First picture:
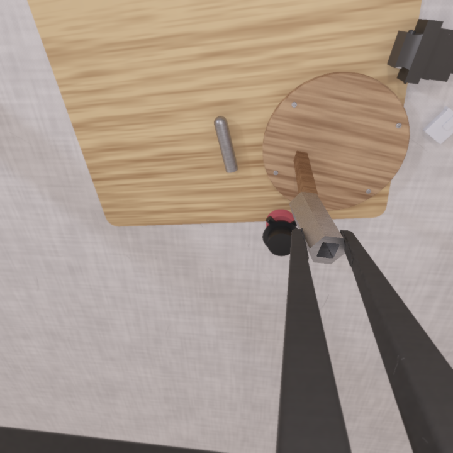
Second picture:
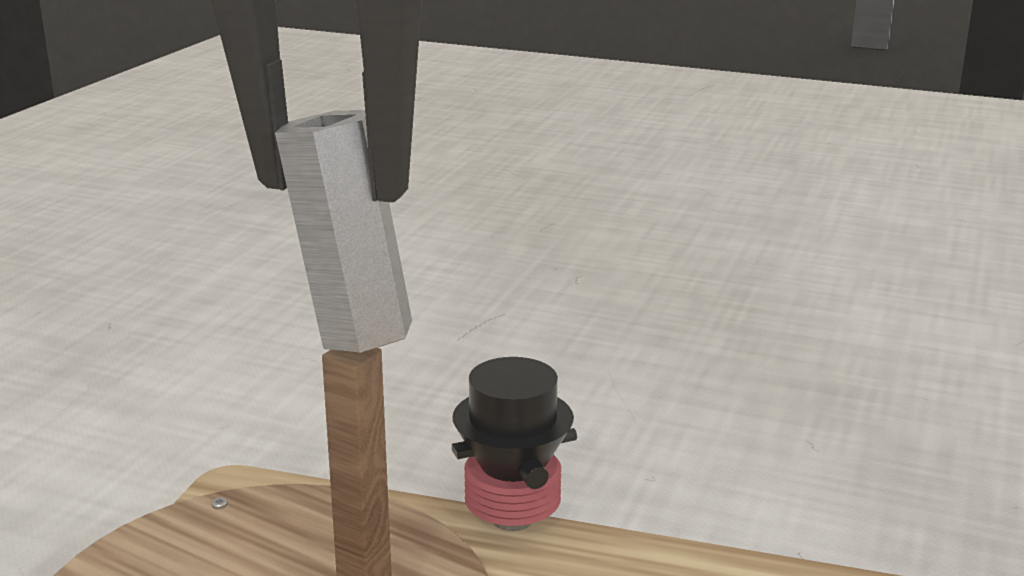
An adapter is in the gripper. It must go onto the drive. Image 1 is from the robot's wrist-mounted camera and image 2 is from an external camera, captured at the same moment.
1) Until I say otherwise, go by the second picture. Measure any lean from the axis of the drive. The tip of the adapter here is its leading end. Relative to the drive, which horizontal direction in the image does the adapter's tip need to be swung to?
Left
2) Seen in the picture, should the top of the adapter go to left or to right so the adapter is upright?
right
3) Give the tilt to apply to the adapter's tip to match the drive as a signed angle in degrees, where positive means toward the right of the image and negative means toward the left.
-8°
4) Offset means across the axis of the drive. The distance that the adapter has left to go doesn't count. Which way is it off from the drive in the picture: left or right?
Right
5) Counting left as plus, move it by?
3.7 mm
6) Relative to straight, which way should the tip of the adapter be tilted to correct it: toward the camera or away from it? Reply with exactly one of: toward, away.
away
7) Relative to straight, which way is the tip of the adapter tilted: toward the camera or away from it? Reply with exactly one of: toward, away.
toward
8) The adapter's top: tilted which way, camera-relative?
Away from the camera.
